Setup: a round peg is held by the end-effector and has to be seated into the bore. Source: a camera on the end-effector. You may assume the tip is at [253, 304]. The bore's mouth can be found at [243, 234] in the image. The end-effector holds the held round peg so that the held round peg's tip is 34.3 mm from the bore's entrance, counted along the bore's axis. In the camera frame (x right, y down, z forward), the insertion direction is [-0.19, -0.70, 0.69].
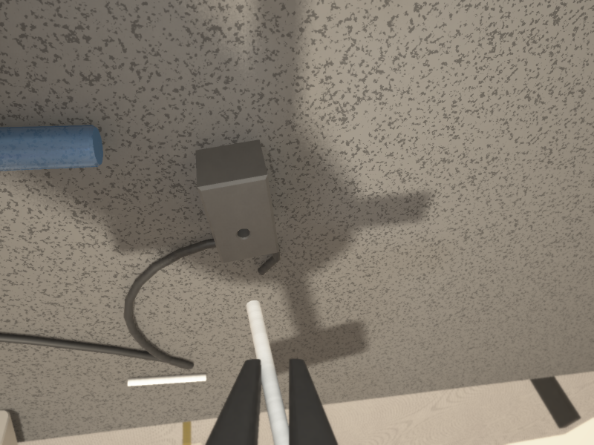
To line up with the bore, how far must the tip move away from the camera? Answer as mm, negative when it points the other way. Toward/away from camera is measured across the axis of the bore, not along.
+1.5

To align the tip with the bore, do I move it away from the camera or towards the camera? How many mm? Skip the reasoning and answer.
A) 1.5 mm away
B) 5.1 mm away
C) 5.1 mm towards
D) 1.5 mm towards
A

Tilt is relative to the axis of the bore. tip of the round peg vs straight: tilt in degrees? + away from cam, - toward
+4°

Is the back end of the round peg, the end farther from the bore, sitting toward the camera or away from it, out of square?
Toward the camera

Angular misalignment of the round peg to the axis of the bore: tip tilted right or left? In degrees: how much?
3° left

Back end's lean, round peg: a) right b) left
a

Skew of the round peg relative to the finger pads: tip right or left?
Left

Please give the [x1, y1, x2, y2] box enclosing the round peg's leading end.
[246, 300, 259, 309]

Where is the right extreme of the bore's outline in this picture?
[250, 233]

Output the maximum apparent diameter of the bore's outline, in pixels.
13

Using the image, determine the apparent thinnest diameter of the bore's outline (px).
9

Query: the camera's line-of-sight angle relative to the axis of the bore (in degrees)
47

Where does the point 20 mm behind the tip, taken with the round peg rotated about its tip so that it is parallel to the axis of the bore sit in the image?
[260, 360]

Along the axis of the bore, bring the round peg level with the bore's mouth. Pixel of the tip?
[242, 231]
